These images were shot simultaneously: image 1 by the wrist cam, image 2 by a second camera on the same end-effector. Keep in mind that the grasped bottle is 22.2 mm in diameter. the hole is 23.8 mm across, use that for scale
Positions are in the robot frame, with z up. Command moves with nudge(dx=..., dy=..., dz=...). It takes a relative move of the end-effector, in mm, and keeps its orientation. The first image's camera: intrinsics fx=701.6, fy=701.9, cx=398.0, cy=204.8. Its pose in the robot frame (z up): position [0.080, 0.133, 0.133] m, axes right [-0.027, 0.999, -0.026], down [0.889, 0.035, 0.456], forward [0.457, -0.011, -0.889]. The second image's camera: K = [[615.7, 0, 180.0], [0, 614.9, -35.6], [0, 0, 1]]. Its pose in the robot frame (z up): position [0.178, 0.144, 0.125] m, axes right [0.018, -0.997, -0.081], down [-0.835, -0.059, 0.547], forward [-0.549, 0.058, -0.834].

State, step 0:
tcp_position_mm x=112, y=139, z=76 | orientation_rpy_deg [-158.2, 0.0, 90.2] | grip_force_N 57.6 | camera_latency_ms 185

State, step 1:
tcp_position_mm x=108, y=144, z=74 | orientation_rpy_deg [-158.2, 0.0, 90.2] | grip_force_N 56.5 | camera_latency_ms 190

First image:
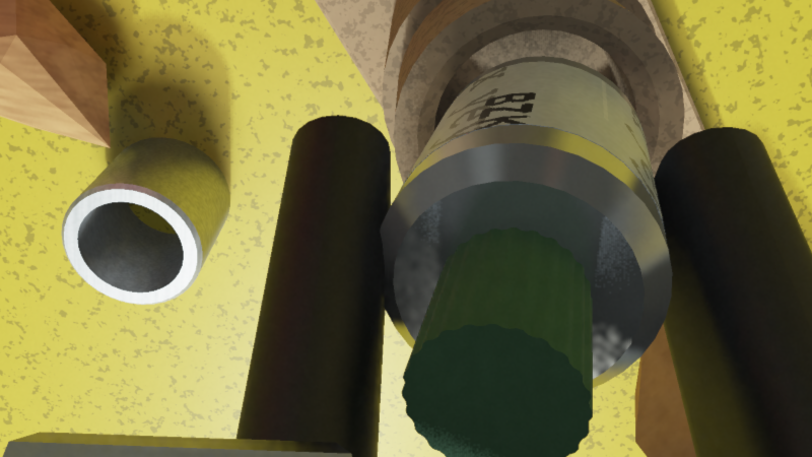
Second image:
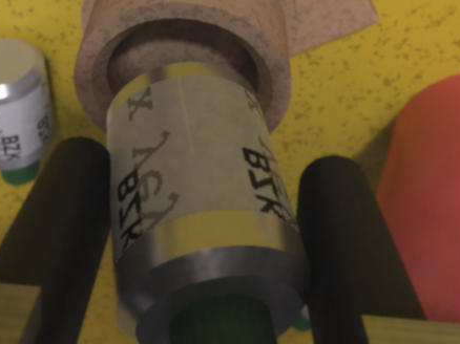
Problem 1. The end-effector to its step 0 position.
nudge(dx=4, dy=-5, dz=2)
